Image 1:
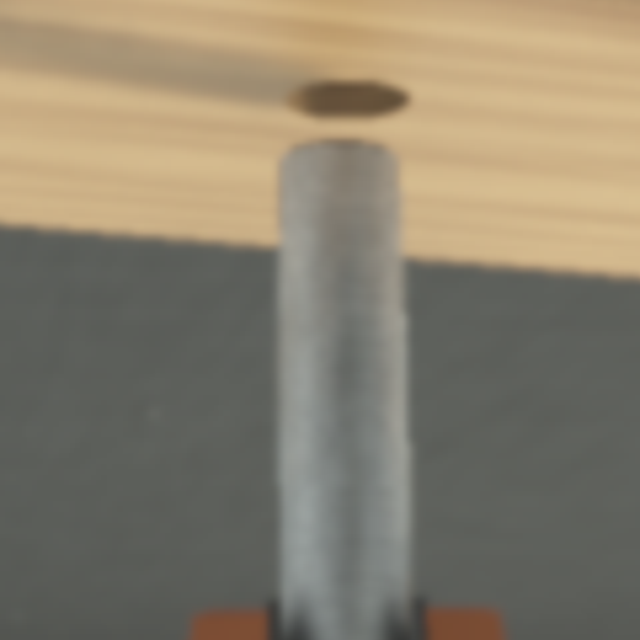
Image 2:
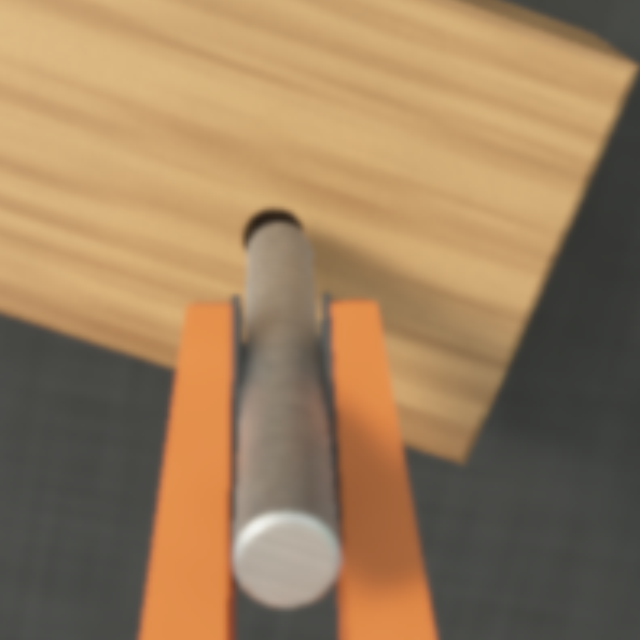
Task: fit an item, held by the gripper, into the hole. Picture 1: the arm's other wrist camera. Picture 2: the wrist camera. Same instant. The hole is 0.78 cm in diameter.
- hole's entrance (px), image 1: (347, 100)
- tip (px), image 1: (339, 155)
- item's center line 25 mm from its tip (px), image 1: (345, 564)
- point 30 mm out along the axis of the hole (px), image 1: (355, 587)
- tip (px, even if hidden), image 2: (279, 252)
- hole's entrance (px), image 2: (274, 238)
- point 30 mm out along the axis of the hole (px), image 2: (275, 332)
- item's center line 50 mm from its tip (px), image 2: (284, 445)
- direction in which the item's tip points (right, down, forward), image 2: [0.00, -0.28, 0.96]
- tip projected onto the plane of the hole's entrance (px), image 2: (279, 242)
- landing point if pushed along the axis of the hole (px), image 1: (338, 98)

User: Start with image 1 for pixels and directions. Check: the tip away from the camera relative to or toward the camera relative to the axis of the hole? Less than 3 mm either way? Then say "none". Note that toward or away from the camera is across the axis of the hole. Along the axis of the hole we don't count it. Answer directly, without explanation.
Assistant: none
